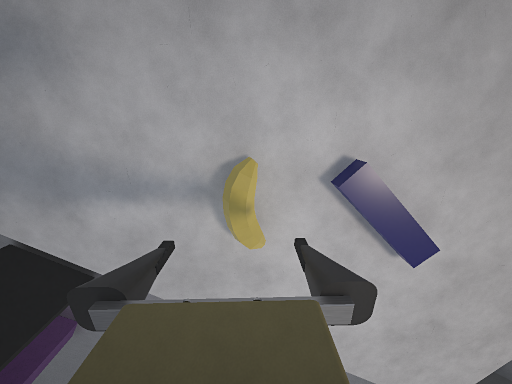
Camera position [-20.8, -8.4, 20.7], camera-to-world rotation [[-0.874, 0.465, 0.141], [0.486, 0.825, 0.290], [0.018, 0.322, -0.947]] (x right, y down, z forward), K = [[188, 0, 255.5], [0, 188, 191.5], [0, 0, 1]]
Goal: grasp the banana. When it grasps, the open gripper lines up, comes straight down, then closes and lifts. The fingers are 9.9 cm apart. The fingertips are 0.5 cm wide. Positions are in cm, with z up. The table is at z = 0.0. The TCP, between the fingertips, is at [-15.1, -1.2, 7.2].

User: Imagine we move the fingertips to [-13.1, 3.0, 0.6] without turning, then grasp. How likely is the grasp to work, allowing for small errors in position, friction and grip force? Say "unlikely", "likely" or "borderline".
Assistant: borderline

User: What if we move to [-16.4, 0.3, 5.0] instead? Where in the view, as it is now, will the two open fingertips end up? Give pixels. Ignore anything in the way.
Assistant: [205, 237] and [309, 235]

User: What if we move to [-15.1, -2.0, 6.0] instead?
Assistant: [175, 229] and [287, 227]
